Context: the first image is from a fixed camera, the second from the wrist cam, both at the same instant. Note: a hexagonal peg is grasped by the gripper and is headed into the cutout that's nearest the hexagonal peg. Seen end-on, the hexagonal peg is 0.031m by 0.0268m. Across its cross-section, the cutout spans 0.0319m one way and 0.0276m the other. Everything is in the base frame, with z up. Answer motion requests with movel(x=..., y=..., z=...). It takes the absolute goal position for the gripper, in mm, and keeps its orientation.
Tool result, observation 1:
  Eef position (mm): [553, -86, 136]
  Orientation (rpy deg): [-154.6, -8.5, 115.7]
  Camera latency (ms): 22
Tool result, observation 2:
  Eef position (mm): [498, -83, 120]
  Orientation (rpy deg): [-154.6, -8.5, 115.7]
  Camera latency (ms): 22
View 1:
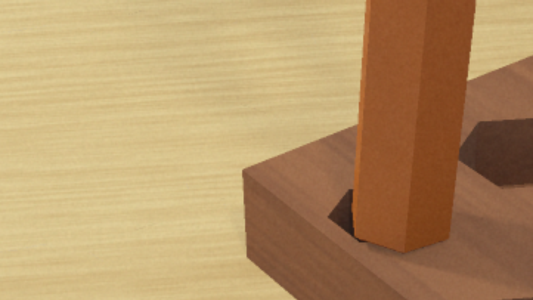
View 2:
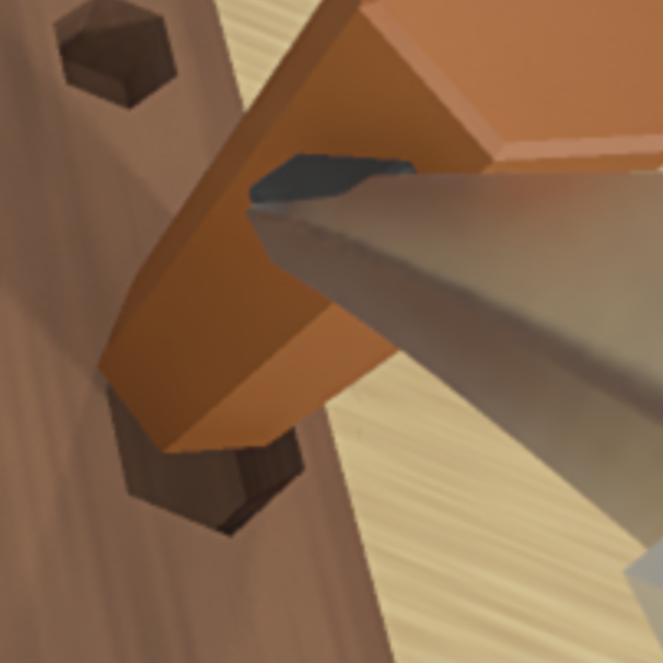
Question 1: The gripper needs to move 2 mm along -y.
movel(x=498, y=-85, z=120)

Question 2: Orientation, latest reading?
[-154.6, -8.5, 115.7]

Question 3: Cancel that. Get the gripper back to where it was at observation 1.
movel(x=553, y=-86, z=136)
